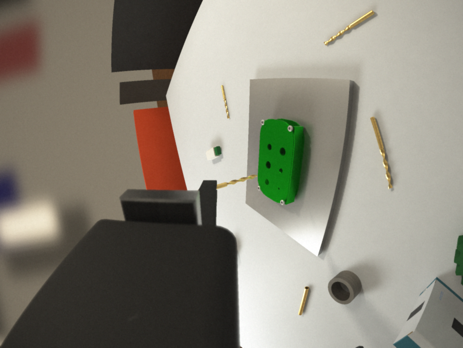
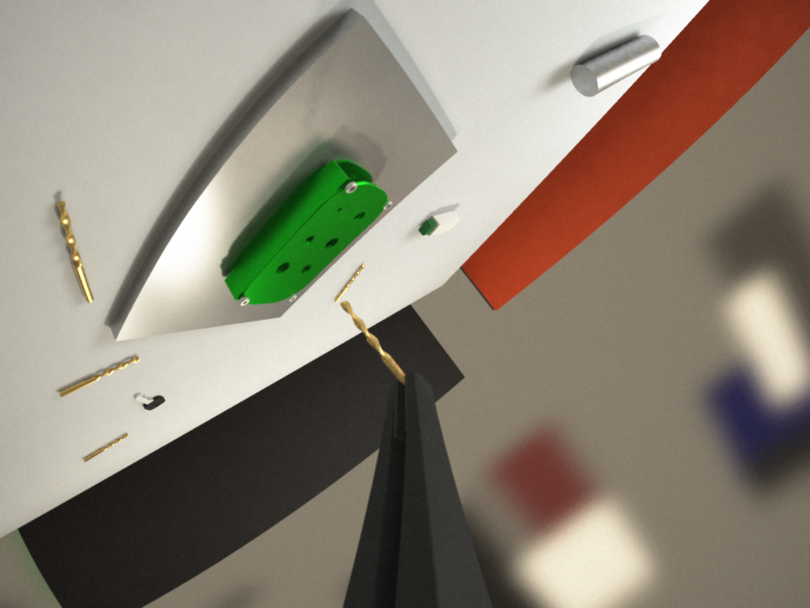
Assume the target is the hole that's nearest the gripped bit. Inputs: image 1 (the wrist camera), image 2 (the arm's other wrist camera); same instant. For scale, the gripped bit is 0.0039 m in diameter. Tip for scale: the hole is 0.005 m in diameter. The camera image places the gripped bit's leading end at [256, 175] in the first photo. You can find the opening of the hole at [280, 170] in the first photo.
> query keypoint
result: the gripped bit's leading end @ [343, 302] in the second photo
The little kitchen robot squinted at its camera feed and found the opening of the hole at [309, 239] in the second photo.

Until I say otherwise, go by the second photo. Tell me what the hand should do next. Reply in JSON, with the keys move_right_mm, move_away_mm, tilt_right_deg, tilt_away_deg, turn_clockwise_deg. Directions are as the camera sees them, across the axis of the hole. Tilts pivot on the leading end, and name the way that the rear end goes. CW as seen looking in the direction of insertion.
{"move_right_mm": 3.6, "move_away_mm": 2.1, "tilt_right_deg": -2, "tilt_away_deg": 2, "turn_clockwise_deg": 0}
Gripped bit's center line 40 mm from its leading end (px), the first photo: [217, 186]
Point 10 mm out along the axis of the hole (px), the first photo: [273, 172]
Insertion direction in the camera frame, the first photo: [0.86, -0.17, 0.48]
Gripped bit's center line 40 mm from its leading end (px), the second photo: [399, 375]
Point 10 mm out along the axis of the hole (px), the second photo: [320, 255]
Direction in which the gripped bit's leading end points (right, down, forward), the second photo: [-0.62, -0.76, 0.19]
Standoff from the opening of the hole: 34.8 mm
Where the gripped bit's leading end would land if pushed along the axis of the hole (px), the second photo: [302, 242]
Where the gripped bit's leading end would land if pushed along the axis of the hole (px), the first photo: [283, 169]
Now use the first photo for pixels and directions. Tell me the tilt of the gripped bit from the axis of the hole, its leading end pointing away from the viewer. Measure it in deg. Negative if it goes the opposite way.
-0.6
